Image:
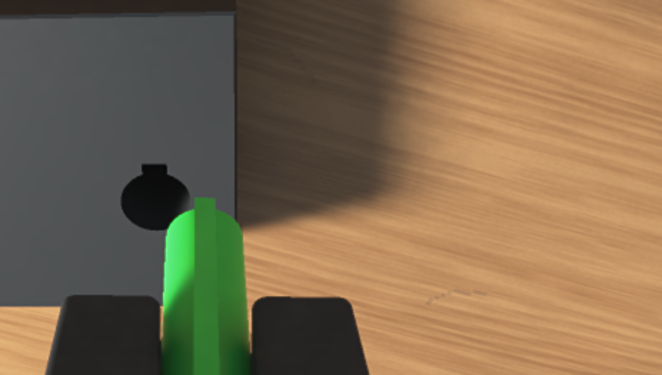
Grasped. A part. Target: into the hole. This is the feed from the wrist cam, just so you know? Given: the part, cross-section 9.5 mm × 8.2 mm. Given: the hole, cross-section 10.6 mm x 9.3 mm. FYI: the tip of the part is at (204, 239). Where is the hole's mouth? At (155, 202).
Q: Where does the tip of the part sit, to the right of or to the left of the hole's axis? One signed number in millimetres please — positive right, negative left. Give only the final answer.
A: 5.9
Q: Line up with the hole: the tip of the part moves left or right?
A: Left
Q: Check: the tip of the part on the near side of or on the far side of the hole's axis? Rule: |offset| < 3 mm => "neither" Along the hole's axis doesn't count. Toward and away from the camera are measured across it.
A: Near side
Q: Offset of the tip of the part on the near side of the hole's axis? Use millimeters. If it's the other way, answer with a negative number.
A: 10.8
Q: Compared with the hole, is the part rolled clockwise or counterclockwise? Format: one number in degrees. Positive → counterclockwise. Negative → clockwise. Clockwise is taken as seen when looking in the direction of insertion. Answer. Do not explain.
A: -0.9
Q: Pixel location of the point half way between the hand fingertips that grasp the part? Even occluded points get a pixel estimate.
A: (206, 365)
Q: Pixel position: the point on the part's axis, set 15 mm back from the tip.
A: (205, 342)
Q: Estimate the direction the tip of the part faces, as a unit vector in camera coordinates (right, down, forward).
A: [0.03, -0.43, 0.90]
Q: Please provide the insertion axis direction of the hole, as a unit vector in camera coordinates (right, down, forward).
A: [0.03, -0.43, 0.90]
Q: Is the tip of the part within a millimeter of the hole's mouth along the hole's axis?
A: No
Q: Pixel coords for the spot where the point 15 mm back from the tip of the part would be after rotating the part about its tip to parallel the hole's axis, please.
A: (205, 342)
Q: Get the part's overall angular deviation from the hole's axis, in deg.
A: 0.0 deg
